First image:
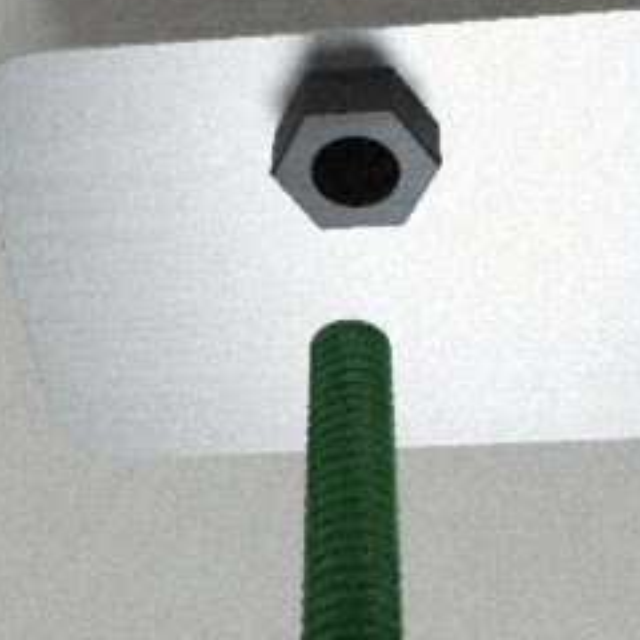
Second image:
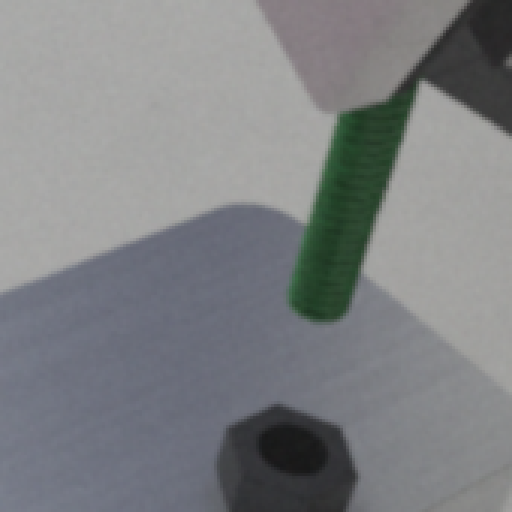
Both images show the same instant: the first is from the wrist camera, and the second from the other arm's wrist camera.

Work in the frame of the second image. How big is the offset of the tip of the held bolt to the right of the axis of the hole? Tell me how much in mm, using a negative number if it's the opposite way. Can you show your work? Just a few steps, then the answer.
Tip at [317, 304], hole at [293, 449]
Gap along the axis ≈ 21.6 mm
Pushed straight in, it lands at [276, 431]
Its miss has a component of 21.1 px left
Scale that way ≈ 7.78 px/mm
Offset = 21.1 / 7.78 = 2.7 mm
Answer: -2.7
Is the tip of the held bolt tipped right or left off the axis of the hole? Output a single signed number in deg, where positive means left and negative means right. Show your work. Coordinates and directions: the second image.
Tip at [317, 304]
20 mm back along its center line: [357, 171]
If it were straight, that would be at [360, 170]
The difference has a component of 2.7 px left
At about 8.84 px/mm, that's 2.7 / 8.84 = 0.3 mm
Its tail end leans asin(0.3 / 20) = 1° that way, so its tip points right
Answer: -1
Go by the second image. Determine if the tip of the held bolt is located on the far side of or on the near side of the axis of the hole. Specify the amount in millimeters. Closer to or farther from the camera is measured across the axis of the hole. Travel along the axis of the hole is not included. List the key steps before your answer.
The second image: tip at [317, 304], hole at [293, 449]
The first image: tip at [350, 346], hole at [355, 172]
Let g be the gap along the axis, d the offset away from the second image's camera, and s the offset to the right in the second image
s ≈ -2.7 mm
In the second image it looks 17.6 mm out along the axis: 0.74 g + 0.67 d + 0.01 s = 17.6
In the first image it looks -0.1 mm across the axis (right is positive): -0.75 d - 0.66 s = -0.1
Solving: g = 21.5 mm, d = 2.5 mm
Answer: far side, 2.5 mm
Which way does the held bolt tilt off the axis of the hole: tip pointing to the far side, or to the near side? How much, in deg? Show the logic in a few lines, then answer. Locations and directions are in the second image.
If it were straight, the held bolt would be seen about 52° from end-on
It's seen about 51° from end-on
Its tail end leans 52 - 51 = 1° to the near side, so its tip points to the far side
Answer: far side, 1°
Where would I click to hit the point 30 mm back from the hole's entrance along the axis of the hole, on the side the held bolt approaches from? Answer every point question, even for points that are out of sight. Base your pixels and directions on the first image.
[350, 386]
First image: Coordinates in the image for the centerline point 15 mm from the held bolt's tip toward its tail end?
[351, 475]
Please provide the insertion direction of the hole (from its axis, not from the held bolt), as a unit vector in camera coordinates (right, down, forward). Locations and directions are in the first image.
[0.05, -0.50, 0.86]
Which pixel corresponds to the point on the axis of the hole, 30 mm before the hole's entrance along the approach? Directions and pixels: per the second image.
[353, 268]
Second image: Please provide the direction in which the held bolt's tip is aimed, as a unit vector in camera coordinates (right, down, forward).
[-0.12, 0.67, 0.74]
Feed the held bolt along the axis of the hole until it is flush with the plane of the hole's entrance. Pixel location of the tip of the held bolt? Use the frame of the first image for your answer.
[354, 199]
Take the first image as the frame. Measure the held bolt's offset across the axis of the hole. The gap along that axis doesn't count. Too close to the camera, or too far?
Too far.
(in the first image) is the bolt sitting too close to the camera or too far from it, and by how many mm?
too far from the camera, 3.7 mm
